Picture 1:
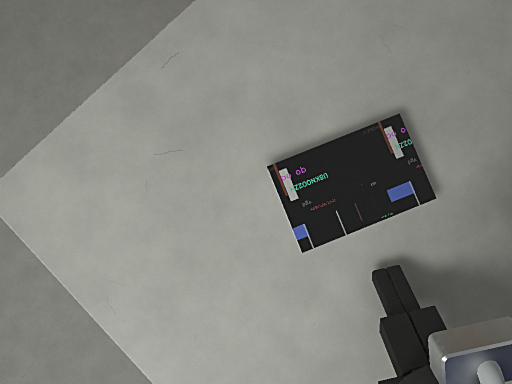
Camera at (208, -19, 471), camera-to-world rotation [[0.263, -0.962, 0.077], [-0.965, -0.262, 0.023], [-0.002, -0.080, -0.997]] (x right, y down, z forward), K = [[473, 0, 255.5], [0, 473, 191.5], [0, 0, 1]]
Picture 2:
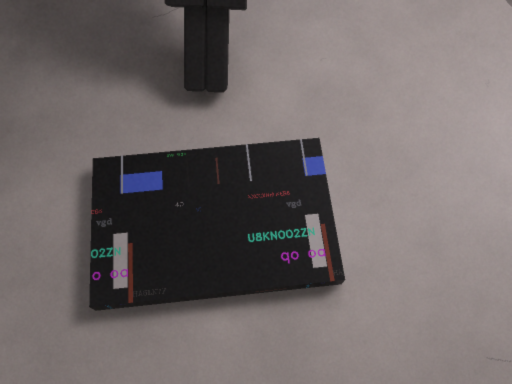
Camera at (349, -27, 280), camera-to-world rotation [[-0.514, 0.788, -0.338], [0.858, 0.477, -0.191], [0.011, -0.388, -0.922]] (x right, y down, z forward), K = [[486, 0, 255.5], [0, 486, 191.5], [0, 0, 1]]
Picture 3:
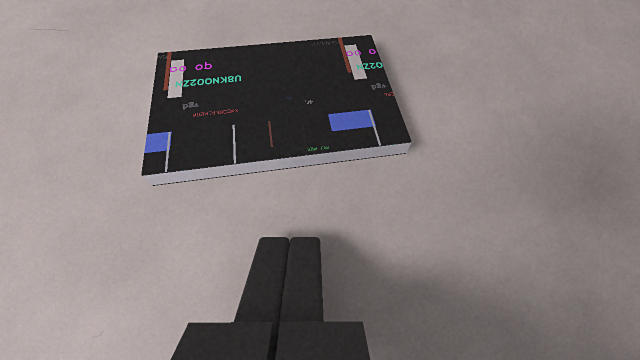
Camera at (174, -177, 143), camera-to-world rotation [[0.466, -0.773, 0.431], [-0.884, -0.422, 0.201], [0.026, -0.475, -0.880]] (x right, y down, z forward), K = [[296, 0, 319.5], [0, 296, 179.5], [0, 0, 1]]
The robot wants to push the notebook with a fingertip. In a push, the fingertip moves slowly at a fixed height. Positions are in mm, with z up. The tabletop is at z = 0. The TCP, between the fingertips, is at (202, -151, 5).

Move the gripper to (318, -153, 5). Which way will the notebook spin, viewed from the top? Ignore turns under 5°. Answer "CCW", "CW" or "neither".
CCW

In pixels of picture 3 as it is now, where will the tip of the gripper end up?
(386, 92)

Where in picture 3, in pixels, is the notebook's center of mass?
(275, 100)

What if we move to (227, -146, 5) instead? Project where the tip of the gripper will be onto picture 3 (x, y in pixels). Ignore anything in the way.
(306, 203)
